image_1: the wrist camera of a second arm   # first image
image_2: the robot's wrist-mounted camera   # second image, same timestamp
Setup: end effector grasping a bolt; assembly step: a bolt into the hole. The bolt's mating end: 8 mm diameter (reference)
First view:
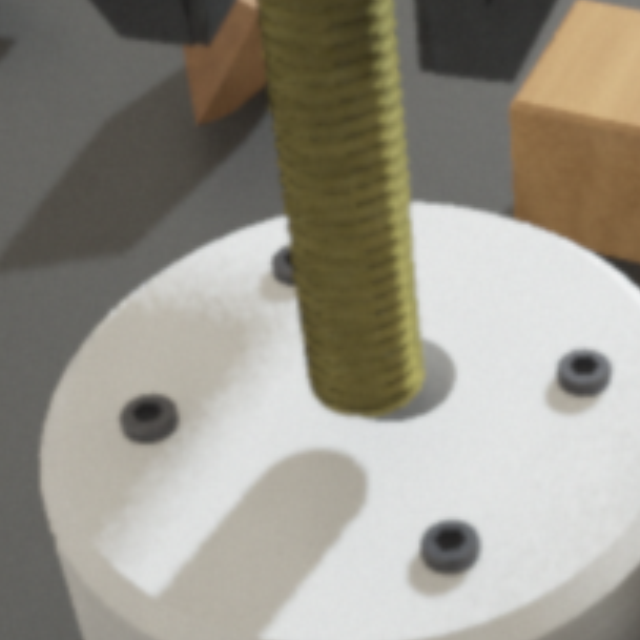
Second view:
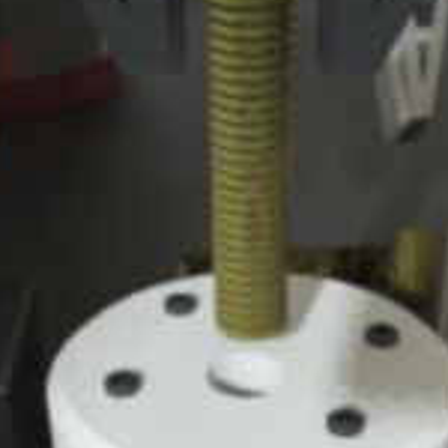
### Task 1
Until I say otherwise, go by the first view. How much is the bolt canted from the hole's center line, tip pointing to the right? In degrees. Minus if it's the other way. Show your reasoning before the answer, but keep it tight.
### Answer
Tip at x=366, y=380
20 mm back along its center line: x=340, y=142
If it were straight, that would be at x=338, y=146
The difference has a component of 2.9 px to the right
At about 16.68 px/mm, that's 2.9 / 16.68 = 0.2 mm
Its rear end leans asin(0.2 / 20) = 1° that way, so its tip points to the left
Answer: -1

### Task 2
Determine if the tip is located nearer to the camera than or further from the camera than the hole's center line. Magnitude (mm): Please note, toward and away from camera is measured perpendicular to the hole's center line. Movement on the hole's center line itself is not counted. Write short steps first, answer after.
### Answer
The first view: tip at x=366, y=380, hole at x=394, y=377
The second view: tip at x=250, y=324, hole at x=246, y=375
Let g be the gap along the axis, d the offset away from the first view's camera, and s the offset to the right in the first view
s ≈ -1.9 mm
In the first view it looks 0.0 mm out along the axis: 0.71 g + 0.7 d + 0.01 s = 0.0
In the second view it looks 5.5 mm out along the axis: 0.84 g - 0.51 d - 0.18 s = 5.5
Solving: g = 3.8 mm, d = -3.8 mm
Answer: 3.8 mm nearer
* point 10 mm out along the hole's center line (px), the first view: x=382, y=271
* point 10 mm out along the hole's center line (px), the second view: x=246, y=292
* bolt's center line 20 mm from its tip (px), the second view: x=250, y=145
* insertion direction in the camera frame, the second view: [0.00, 0.79, 0.62]
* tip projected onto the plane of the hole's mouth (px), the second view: x=250, y=354
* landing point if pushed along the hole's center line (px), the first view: x=371, y=419
